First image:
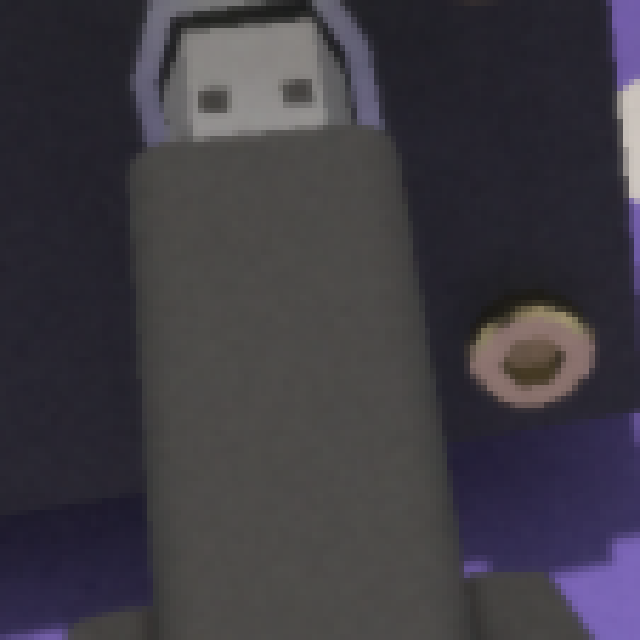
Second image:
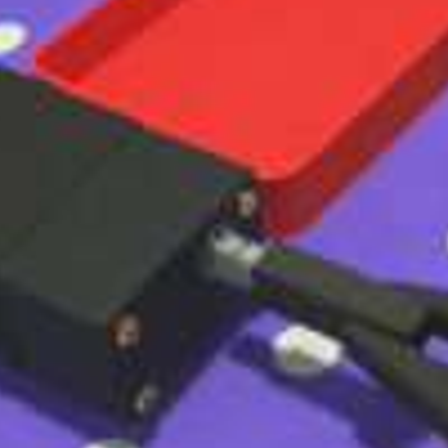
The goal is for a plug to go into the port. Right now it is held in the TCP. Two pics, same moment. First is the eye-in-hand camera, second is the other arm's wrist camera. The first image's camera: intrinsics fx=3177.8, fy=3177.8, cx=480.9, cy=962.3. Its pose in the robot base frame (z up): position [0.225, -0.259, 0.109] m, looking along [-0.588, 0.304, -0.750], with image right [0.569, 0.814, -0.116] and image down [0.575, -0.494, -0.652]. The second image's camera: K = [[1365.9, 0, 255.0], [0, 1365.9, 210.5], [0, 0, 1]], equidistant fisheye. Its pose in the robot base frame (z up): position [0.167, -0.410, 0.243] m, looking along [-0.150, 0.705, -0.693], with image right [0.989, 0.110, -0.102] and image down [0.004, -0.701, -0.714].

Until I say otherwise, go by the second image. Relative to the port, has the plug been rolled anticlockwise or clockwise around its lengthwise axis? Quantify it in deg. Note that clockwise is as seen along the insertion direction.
Clockwise, 4°
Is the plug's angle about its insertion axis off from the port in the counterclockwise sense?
No.
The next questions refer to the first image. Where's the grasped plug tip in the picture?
(255, 95)
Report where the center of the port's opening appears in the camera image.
(254, 81)
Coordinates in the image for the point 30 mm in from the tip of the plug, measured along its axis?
(304, 539)
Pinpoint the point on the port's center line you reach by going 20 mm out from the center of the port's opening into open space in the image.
(284, 359)
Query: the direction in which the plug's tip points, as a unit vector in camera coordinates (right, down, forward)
[-0.11, -0.74, 0.66]
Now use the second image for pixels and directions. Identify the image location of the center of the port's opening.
(217, 250)
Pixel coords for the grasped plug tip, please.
(221, 252)
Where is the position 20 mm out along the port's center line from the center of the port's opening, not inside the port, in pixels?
(293, 283)
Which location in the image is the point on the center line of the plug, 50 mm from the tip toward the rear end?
(419, 338)
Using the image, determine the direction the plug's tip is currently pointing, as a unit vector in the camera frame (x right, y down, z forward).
[-0.81, -0.34, 0.47]
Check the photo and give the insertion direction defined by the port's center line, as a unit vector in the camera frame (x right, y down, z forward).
[-0.81, -0.34, 0.47]
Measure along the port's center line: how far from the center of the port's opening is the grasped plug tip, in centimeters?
0.1 cm
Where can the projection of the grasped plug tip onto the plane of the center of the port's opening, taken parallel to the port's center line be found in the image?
(218, 250)
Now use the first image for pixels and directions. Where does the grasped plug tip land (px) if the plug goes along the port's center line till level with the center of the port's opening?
(254, 82)
